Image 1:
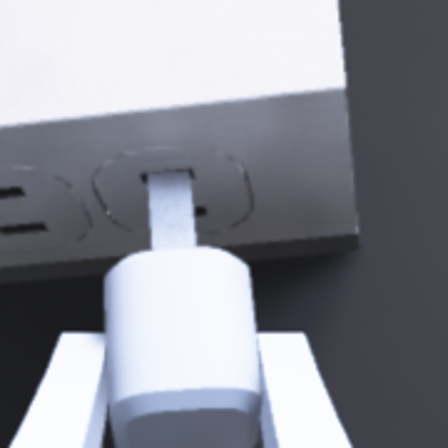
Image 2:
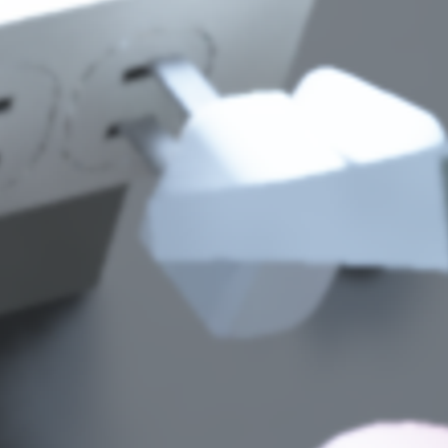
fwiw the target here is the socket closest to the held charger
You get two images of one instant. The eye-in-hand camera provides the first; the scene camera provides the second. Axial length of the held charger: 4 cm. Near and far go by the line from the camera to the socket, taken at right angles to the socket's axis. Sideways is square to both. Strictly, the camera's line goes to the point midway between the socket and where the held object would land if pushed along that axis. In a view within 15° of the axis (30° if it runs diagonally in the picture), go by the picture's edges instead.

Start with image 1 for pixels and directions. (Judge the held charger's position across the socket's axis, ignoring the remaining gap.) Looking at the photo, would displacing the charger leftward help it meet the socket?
No

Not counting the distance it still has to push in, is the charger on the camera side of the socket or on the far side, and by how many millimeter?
On the camera side, 4.1 mm.

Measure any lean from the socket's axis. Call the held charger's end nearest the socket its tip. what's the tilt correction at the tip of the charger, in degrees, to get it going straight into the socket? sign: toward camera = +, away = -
+3°

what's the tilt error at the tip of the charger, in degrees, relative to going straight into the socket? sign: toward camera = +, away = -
-3°

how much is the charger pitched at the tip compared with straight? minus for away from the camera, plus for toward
-3°

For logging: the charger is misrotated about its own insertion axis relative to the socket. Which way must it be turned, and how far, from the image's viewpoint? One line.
counterclockwise 10 degrees

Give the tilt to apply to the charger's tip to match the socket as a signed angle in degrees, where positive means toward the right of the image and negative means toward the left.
+3°

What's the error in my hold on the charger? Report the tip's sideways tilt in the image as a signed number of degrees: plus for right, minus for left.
-3°
